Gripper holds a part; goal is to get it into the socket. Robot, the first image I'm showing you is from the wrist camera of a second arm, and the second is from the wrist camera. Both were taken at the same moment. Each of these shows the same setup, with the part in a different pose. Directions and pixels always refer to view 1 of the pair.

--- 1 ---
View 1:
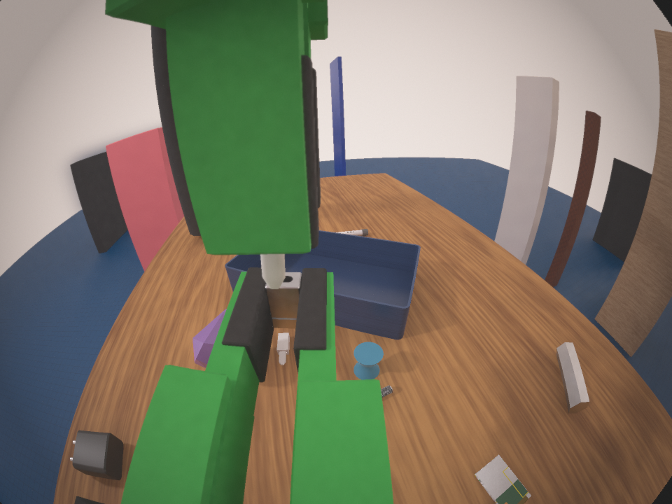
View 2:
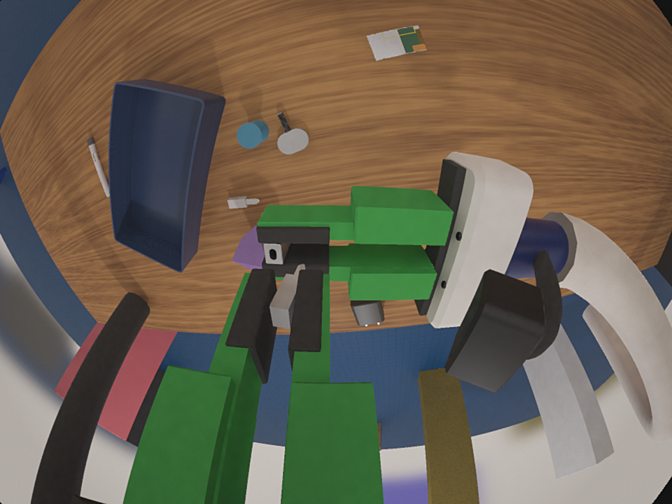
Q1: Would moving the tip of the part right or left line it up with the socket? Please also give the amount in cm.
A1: 0.35 cm right
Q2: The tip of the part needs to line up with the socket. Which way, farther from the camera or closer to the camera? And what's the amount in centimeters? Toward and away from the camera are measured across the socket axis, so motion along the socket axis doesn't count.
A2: 1.86 cm farther
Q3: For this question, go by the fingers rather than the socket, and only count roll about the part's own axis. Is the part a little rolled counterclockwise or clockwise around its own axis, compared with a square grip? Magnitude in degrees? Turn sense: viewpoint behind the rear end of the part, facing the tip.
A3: 1° clockwise
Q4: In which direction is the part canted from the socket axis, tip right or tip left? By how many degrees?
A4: 4° left
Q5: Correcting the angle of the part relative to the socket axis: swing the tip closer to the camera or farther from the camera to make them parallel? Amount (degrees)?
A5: 5° farther

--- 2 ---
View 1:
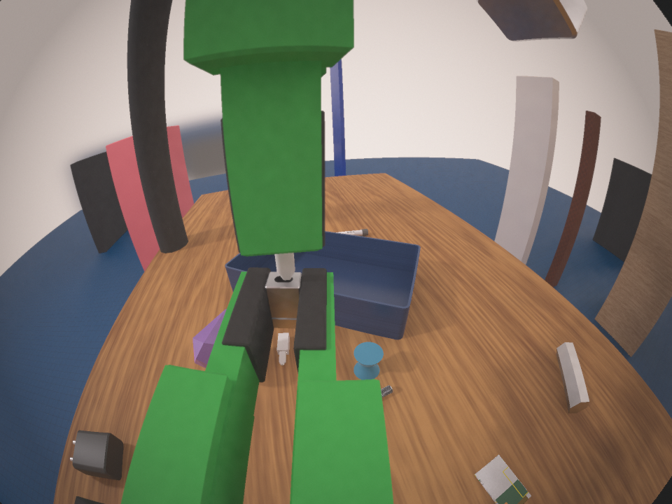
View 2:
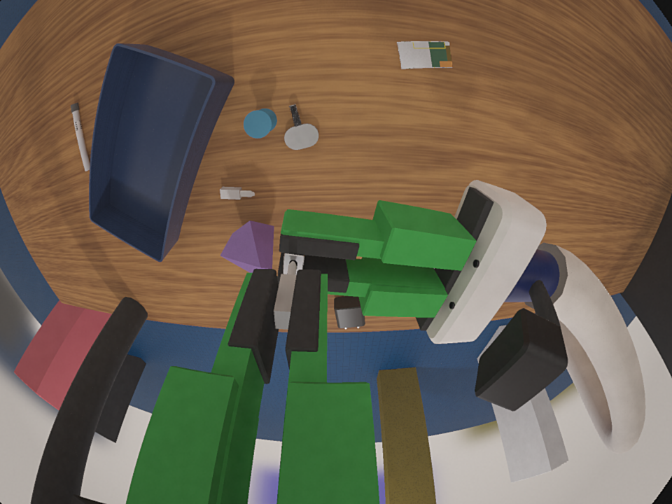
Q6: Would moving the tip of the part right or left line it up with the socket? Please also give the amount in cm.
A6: 0.13 cm left
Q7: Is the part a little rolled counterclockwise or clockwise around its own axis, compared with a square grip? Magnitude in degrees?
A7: 4° clockwise
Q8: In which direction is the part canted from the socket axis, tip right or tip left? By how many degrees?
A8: 0°
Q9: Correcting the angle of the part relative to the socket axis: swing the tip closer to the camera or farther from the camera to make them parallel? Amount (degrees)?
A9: 1° closer

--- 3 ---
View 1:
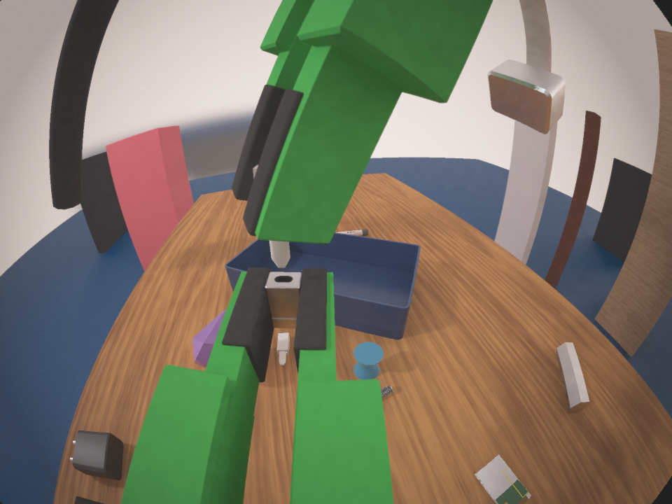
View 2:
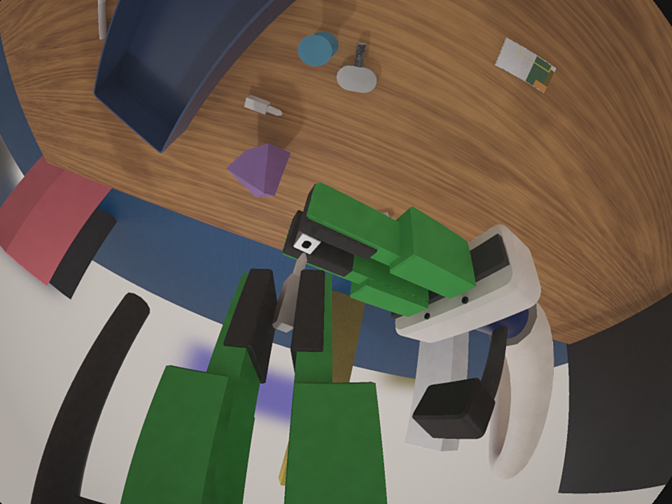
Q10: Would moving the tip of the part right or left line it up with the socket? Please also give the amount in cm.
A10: 0.01 cm right
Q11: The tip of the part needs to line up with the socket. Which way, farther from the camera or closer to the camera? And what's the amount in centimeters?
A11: 0.01 cm farther
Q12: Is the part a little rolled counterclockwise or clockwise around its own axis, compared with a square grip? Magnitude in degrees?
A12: 27° clockwise
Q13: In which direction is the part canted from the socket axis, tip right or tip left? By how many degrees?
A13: 0°
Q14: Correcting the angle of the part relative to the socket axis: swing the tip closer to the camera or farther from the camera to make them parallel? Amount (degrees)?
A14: 0°
